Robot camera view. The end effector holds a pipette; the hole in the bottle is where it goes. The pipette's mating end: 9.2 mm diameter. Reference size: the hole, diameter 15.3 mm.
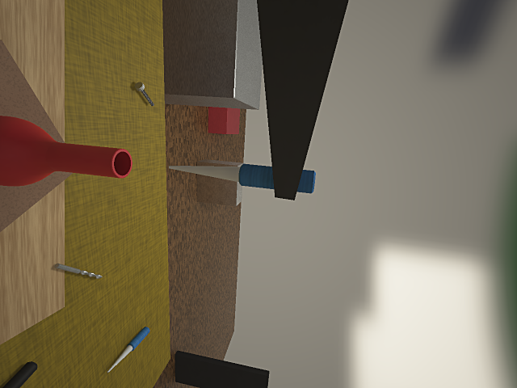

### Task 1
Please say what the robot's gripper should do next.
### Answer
It's lined up and straight, so guide it straight in.

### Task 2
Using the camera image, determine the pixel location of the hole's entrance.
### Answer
(122, 163)

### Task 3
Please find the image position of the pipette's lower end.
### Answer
(169, 167)

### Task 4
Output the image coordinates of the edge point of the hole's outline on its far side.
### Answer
(130, 164)

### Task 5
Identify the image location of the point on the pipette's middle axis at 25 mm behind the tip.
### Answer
(208, 171)

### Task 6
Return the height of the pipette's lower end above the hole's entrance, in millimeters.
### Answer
32.0

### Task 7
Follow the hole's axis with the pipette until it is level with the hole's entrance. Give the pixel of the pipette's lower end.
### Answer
(122, 162)
